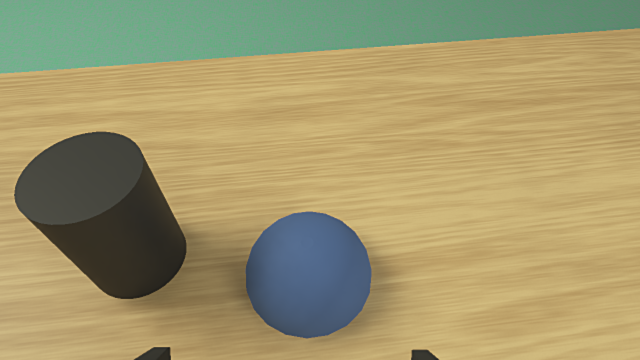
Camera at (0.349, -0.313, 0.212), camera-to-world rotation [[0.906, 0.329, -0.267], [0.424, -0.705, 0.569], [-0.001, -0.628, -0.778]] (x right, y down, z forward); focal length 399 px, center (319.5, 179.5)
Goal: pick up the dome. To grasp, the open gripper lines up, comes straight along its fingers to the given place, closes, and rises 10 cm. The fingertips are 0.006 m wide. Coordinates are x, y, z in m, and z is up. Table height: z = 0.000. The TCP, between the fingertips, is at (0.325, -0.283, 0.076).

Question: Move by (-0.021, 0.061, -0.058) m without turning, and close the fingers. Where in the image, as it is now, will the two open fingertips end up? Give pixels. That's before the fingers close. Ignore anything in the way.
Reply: (242, 260) and (387, 261)

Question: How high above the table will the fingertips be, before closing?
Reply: 0.018 m

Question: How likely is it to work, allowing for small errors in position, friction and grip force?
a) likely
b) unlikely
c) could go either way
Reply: c

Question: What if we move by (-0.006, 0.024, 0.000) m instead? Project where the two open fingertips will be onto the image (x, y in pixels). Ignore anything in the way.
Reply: (198, 283) and (413, 285)

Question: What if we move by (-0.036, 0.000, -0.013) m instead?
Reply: (104, 321) and (312, 323)

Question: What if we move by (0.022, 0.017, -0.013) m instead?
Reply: (261, 346) and (479, 349)

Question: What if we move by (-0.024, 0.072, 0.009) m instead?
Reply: (226, 161) and (409, 163)

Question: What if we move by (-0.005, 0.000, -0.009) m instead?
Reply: (166, 354) and (392, 357)
